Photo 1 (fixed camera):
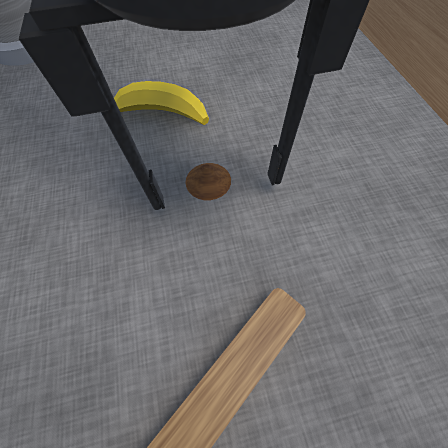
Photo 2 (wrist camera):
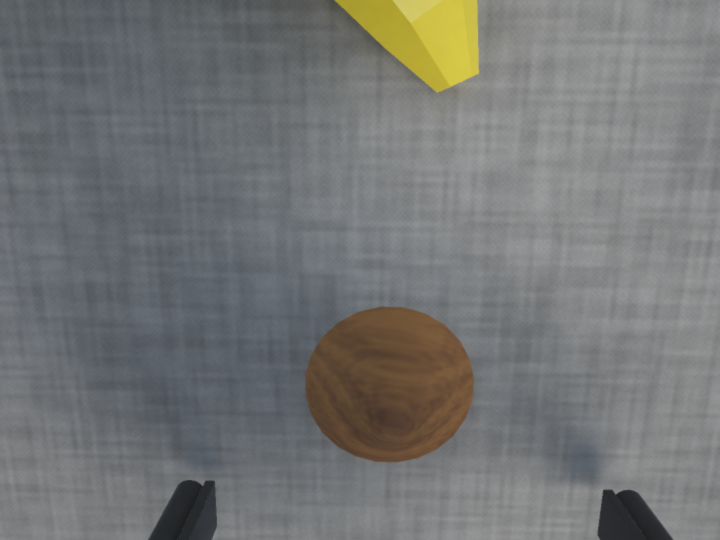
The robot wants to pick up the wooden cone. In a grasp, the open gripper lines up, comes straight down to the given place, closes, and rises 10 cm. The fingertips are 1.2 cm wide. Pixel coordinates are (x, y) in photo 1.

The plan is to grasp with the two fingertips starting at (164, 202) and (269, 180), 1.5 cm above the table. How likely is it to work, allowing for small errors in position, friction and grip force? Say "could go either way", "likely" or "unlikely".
unlikely
